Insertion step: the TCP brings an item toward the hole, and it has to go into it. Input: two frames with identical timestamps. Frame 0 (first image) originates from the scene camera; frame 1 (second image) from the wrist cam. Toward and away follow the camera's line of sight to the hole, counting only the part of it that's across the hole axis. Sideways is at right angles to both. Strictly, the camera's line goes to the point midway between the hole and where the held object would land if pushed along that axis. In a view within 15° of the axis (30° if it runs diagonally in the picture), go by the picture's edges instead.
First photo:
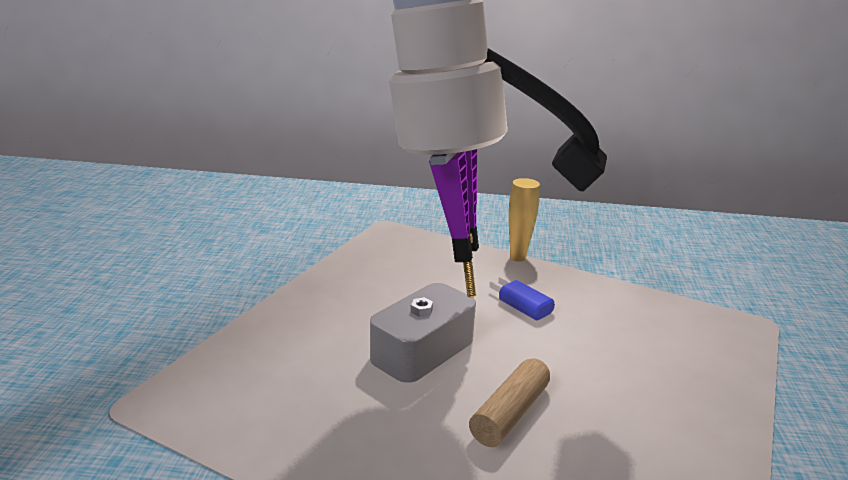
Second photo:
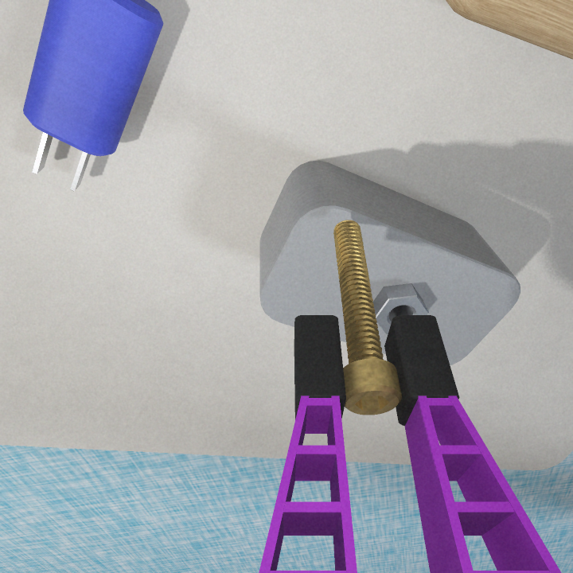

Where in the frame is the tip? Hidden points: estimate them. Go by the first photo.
(471, 295)
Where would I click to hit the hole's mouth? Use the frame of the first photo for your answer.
(422, 303)
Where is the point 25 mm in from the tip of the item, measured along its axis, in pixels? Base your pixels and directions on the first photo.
(468, 268)
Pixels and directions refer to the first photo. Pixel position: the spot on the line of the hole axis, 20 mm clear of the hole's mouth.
(422, 282)
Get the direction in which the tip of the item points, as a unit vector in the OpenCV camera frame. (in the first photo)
[0.14, 0.93, 0.34]
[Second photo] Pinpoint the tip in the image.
(346, 229)
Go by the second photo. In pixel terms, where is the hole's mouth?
(401, 316)
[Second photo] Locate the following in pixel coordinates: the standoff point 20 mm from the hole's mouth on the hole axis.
(418, 357)
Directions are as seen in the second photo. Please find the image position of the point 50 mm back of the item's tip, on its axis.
(368, 381)
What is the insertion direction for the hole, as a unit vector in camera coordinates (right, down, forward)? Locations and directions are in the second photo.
[-0.05, -0.59, 0.80]
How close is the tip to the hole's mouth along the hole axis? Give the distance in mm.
2.0 mm
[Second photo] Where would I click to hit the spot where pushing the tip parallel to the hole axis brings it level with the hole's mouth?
(345, 226)
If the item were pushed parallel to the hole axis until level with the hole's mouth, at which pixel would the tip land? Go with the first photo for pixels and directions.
(471, 297)
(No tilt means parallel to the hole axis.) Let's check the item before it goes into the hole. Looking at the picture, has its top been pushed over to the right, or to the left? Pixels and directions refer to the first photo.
Left
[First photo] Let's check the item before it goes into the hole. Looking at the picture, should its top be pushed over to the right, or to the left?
Right
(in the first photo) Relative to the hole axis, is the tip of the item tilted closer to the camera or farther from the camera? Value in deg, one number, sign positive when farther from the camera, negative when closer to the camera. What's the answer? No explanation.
-5.7
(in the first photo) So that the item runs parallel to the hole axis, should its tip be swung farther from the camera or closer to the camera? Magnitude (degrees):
farther, 5.7°
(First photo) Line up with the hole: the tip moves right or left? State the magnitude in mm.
left, 40.6 mm
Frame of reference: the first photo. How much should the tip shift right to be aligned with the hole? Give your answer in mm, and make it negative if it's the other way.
-40.6
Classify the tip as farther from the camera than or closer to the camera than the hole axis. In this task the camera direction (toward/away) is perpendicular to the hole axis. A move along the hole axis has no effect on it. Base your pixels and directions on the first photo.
farther
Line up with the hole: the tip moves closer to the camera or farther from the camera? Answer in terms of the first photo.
closer
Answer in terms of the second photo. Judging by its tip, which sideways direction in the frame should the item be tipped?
Left
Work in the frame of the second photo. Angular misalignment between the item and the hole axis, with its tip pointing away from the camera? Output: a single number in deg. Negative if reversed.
-9.1
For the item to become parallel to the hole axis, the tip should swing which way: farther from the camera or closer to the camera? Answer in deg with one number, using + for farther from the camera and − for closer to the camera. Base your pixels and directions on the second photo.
9.1
